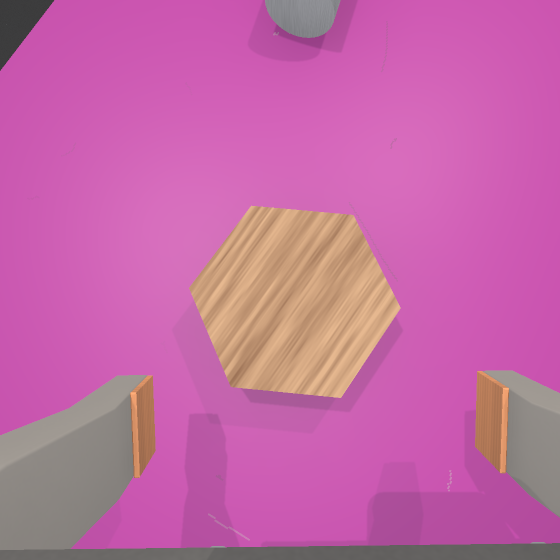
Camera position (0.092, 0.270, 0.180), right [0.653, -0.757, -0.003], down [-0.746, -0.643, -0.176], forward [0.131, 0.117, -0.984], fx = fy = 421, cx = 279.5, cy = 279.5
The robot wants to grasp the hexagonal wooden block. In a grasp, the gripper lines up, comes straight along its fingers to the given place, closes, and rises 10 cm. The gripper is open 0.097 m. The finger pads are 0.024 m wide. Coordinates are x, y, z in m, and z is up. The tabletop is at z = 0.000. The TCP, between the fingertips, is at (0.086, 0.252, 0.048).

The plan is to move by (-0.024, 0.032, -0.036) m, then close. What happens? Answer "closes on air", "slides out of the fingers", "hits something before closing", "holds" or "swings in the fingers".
hits something before closing

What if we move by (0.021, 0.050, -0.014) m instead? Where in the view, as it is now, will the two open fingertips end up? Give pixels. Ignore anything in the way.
(105, 267) and (378, 263)

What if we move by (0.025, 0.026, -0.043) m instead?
(182, 310) and (414, 307)
